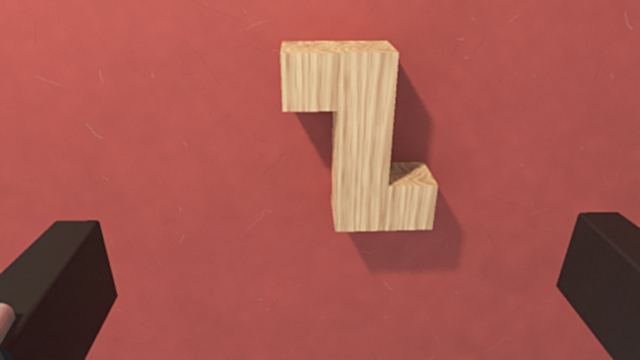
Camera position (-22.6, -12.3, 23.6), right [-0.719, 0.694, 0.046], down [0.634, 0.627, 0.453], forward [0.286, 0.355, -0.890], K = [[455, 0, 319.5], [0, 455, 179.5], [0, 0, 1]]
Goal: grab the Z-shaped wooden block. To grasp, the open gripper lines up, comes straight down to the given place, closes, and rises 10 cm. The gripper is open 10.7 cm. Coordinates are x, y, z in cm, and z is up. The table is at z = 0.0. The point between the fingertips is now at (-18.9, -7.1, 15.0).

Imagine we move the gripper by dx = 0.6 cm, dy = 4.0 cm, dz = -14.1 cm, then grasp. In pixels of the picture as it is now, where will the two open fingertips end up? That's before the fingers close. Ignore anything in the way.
(262, 148) and (458, 146)

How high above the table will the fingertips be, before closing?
0.8 cm

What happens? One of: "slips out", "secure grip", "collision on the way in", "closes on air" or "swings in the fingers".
secure grip

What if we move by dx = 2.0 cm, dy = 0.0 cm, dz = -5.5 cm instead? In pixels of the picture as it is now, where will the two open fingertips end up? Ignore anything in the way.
(133, 197) and (437, 193)

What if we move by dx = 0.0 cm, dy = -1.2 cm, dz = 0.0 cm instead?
(63, 230) and (540, 222)
